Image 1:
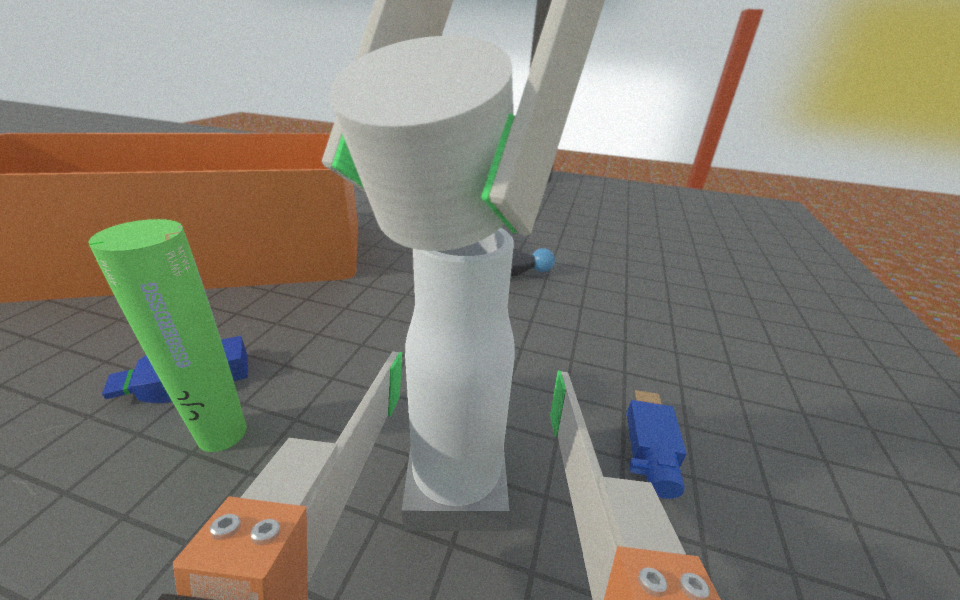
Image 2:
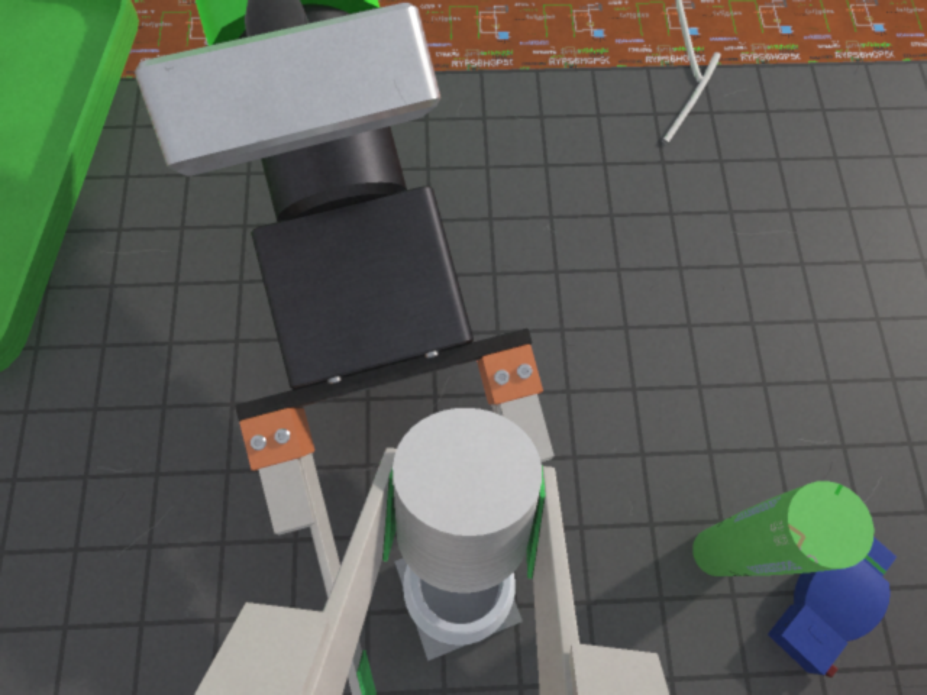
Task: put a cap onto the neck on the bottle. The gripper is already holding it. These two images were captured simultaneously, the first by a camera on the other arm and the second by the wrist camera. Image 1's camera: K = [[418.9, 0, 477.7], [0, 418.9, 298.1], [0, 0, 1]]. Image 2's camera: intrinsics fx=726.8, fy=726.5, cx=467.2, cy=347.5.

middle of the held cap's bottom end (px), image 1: (446, 200)
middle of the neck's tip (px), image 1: (463, 237)
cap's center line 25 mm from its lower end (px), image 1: (423, 90)
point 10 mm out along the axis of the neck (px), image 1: (464, 200)
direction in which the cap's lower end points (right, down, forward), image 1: [0.11, 0.60, 0.79]
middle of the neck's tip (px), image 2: (460, 578)
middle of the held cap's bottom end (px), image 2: (462, 529)
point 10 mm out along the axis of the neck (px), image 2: (461, 576)
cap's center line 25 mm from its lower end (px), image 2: (467, 474)
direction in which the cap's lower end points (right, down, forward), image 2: [-0.04, 0.67, 0.74]
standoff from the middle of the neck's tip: 13.5 mm
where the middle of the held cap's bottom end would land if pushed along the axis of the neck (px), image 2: (462, 535)
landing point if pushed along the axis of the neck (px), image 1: (445, 253)
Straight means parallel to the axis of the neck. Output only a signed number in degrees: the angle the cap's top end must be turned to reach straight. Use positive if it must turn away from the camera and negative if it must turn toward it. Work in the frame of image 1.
20
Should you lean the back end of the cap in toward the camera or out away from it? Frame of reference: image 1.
away
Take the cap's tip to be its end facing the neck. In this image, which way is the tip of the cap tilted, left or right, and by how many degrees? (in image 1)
Right, 9 degrees
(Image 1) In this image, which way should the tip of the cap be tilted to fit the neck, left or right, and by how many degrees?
Left, 9 degrees
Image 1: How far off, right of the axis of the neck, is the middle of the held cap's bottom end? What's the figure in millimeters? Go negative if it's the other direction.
-4.4
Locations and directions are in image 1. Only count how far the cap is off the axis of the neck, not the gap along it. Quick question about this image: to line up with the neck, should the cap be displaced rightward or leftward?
It should be displaced rightward.
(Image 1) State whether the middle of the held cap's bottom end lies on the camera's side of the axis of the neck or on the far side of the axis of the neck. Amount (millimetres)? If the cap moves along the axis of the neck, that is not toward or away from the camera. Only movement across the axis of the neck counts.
camera's side, 9.8 mm
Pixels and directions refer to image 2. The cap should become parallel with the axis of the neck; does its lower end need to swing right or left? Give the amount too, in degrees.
right, 1°
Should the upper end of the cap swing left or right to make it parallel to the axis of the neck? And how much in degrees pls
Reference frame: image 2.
left, 1°
